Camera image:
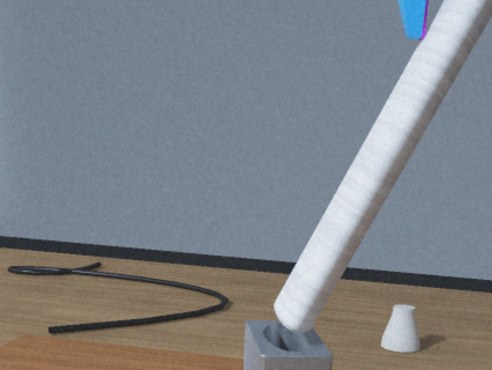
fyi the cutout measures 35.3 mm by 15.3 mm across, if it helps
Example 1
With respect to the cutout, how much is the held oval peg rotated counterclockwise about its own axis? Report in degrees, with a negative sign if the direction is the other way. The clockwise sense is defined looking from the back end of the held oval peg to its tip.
-9.6

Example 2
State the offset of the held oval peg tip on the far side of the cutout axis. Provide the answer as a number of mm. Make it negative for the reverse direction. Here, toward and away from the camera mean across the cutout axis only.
3.3

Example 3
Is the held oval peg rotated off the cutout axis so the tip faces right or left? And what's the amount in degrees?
25.5° left

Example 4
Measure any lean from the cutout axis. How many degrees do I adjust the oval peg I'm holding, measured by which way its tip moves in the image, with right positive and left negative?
25.5°

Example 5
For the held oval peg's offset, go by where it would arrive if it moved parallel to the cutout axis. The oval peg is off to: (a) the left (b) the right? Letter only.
b

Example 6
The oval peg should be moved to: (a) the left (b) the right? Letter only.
a

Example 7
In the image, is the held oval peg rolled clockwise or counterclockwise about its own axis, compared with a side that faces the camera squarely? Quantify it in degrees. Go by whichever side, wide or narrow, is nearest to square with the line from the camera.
7.0° counterclockwise
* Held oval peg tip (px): [291, 318]
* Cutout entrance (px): [286, 336]
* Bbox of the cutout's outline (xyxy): [263, 323, 310, 351]
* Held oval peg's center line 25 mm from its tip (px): [327, 254]
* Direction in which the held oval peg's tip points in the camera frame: [-0.49, 0.83, 0.25]
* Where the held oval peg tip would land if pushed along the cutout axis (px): [290, 334]
